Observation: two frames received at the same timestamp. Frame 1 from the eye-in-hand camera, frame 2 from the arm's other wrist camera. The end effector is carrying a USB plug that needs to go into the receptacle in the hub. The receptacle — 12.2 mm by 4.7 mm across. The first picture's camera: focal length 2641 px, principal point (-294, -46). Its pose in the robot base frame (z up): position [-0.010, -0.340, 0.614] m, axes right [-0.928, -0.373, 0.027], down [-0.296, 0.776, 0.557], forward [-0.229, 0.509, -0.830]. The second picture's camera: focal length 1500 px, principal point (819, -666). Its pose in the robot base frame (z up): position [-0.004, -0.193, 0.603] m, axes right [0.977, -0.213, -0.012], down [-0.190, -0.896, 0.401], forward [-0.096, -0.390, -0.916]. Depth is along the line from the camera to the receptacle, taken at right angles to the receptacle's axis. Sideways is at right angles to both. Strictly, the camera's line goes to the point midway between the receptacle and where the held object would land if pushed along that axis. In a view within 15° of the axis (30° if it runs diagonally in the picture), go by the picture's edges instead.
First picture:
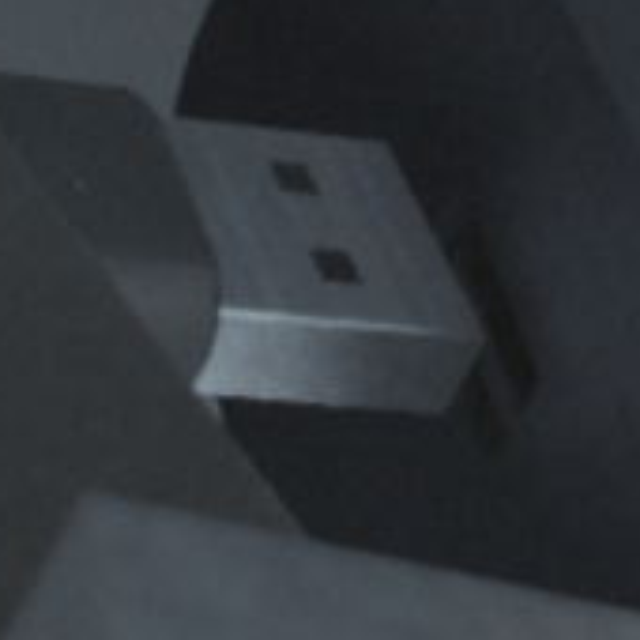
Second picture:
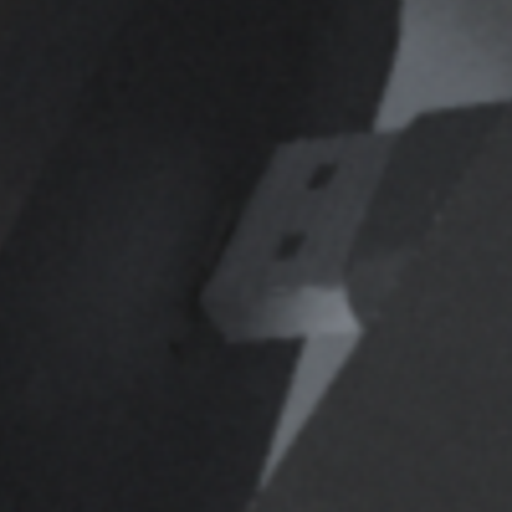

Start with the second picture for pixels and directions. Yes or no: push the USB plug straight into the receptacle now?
No. Swing the USB plug's back end 4 deg toward the top of the picture and 6 deg further from the camera, pivoting on its tip. Shift the USB plug 2.0 mm toward the bottom of the picture and 1.5 mm nearer to the camera. Then slide it straight in.
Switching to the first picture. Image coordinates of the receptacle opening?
(472, 320)
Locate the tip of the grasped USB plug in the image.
(416, 274)
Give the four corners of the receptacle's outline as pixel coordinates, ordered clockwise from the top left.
(458, 183), (542, 382), (487, 467), (410, 265)
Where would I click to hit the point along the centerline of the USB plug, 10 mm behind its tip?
(198, 251)
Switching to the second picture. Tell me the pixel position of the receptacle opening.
(218, 279)
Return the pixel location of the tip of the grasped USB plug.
(253, 239)
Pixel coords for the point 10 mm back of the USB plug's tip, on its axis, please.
(373, 225)
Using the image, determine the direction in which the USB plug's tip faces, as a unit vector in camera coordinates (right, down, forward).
[-0.93, 0.25, 0.25]
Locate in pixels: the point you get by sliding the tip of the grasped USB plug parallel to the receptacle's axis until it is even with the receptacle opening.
(230, 244)
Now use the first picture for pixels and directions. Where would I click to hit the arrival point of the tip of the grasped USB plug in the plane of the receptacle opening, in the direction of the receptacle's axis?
(455, 283)
